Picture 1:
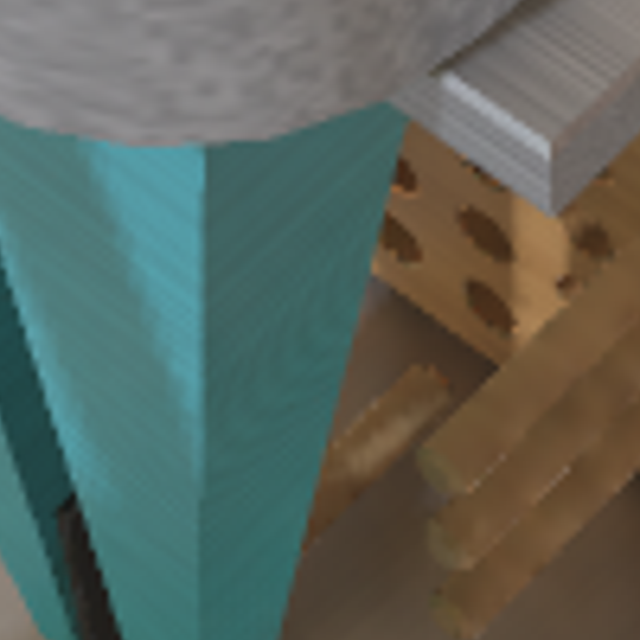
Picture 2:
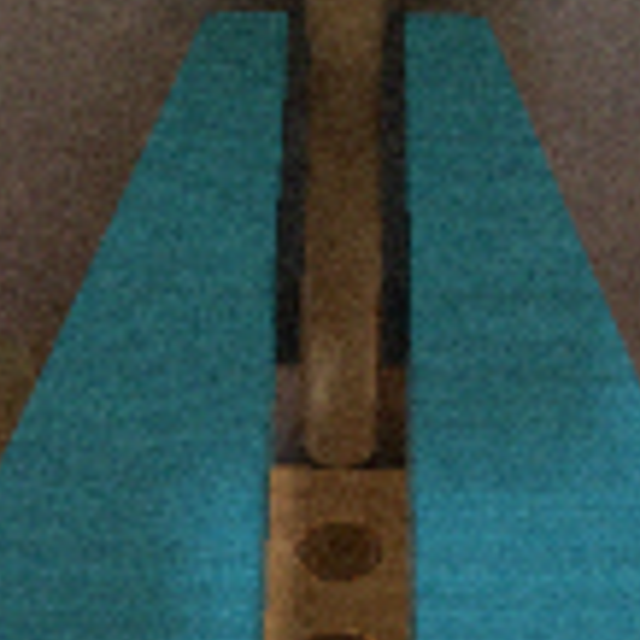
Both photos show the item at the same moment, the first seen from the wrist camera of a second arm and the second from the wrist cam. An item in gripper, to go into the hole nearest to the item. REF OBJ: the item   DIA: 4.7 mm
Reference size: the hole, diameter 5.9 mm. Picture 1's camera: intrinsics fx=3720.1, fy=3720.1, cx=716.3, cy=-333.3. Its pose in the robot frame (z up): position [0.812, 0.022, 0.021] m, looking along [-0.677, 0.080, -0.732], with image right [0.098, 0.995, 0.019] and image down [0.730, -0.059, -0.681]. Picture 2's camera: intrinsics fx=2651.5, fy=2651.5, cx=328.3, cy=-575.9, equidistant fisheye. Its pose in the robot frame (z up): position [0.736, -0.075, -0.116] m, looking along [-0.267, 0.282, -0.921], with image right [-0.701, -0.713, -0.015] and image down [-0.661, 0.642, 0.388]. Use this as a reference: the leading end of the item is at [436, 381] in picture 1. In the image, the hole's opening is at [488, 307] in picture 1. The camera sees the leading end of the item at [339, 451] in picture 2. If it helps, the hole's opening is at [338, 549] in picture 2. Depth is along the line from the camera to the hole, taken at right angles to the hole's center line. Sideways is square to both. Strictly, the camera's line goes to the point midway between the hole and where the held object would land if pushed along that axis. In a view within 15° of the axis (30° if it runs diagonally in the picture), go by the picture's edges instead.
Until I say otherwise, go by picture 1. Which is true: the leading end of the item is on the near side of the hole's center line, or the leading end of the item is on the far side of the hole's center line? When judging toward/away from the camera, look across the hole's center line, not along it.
far side
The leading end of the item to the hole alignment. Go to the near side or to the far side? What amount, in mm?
near side, 3 mm
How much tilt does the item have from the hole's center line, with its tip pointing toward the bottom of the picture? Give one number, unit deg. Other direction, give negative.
0
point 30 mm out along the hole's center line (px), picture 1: [240, 548]
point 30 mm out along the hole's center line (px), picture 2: [344, 234]
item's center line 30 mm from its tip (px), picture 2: [344, 121]
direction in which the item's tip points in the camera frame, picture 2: [-0.01, 0.92, 0.39]
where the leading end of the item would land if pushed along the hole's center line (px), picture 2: [338, 517]
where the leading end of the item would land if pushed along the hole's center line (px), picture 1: [490, 328]
